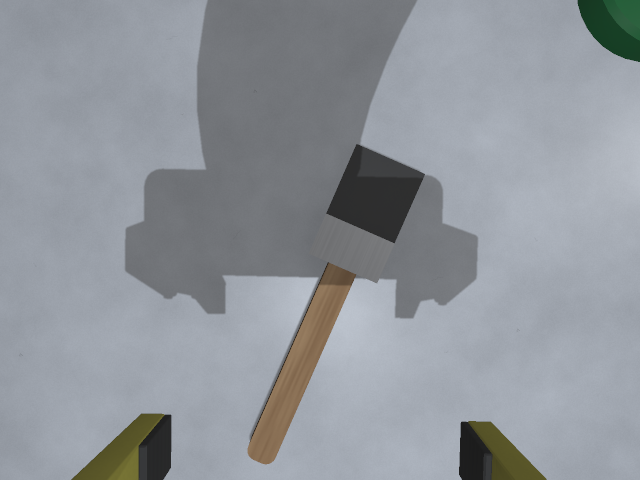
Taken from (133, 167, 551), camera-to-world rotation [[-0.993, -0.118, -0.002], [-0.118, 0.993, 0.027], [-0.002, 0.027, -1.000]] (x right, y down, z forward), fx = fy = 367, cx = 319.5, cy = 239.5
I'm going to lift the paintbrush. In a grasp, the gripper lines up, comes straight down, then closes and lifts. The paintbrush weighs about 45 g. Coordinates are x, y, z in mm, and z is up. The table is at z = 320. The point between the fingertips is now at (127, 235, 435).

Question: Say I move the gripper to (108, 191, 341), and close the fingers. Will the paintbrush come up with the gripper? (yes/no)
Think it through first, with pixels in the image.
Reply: Open fingertips: (279, 275) and (440, 279)
Their height above the table: 21 mm
Way in: clear.
Between the pads: nothing. They close 8 mm short of it.
Answer: no

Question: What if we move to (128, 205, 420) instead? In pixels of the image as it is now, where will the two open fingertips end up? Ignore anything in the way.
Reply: (193, 335) and (450, 341)

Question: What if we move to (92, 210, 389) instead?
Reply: (297, 336) and (504, 341)

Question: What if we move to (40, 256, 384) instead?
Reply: (398, 444) and (598, 449)

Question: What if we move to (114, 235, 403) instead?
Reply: (234, 398) and (459, 404)

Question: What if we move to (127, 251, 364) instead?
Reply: (224, 392) and (403, 396)

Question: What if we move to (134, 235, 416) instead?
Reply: (174, 408) and (420, 414)
